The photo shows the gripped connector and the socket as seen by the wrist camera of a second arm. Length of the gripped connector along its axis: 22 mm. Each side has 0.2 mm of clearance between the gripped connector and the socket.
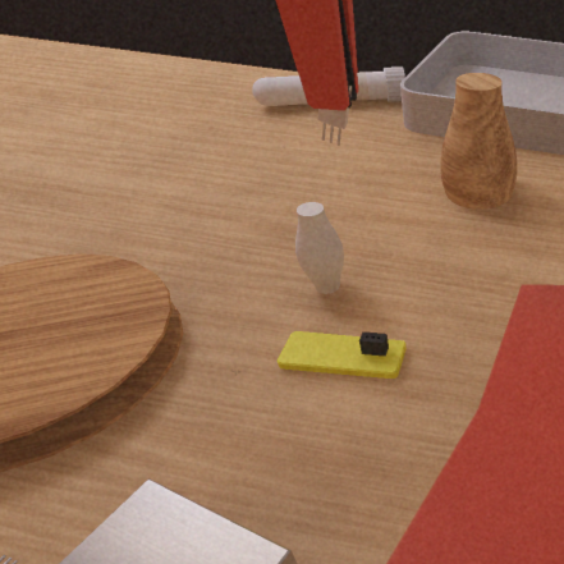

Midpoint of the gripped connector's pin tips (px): [330, 142]
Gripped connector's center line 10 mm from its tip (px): [333, 116]
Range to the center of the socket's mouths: 26.5 cm
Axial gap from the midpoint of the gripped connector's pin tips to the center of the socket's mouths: 9.0 cm
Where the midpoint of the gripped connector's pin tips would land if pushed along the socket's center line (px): [366, 333]
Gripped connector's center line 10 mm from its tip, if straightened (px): [325, 113]
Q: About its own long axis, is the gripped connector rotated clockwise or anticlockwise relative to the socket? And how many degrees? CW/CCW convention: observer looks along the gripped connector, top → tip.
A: Hard to tell from this view: probably between 21 deg clockwise and 11 deg anticlockwise. A closer look or another angle would help.
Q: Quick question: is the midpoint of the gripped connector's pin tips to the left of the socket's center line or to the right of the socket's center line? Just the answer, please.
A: Left
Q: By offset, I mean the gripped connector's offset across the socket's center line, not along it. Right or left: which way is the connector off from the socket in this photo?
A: It's off to the left.
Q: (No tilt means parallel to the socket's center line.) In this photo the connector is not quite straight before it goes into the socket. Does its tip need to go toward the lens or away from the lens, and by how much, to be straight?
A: Toward the lens, 10°
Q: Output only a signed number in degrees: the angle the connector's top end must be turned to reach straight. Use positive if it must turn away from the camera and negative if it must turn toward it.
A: 10
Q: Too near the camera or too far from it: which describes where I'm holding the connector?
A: Too far from it.
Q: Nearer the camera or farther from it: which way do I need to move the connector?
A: Nearer the camera.
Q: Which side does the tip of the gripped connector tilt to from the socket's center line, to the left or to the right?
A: Left
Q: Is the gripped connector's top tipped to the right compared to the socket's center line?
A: Yes
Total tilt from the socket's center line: 17 deg
